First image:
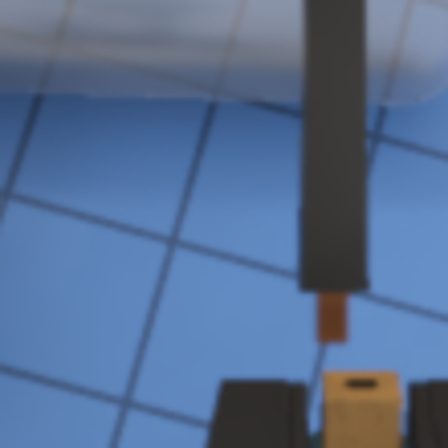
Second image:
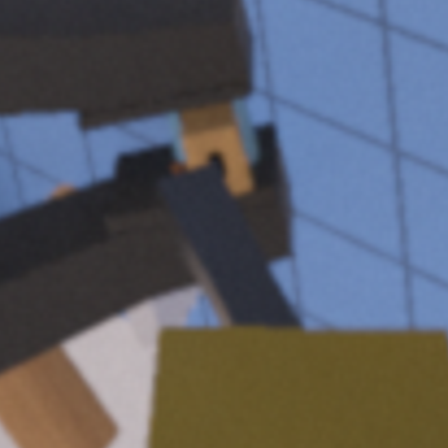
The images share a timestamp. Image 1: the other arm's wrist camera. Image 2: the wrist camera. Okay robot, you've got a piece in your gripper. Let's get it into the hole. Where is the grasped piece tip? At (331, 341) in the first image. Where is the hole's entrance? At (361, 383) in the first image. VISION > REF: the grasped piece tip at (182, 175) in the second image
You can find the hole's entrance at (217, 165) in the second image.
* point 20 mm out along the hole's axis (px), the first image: (367, 216)
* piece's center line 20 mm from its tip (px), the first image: (332, 153)
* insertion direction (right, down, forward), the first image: [0.00, 0.89, 0.46]
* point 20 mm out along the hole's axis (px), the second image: (232, 252)
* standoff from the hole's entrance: 7 mm
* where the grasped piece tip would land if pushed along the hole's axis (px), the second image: (178, 146)
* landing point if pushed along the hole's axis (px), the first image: (330, 401)
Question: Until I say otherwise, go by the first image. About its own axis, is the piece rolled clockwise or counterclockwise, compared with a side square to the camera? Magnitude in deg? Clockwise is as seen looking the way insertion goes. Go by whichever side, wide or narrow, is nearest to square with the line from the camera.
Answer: Hard to tell from this view: probably between 32° clockwise and 25° counterclockwise. A closer look or another angle would help.
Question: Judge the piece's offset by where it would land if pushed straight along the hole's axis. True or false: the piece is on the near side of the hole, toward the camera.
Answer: True
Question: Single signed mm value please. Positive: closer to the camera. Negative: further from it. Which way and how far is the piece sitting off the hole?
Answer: 4
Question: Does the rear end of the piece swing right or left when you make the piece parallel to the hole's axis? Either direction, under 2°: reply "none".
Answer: none
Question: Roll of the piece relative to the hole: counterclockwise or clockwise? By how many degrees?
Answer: Unclear from this view: probably between 24° clockwise and 9° counterclockwise. A closer look or another angle would help.
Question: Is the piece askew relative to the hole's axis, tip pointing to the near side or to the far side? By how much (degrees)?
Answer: 10° to the near side
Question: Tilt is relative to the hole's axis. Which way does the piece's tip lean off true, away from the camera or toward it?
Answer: Toward
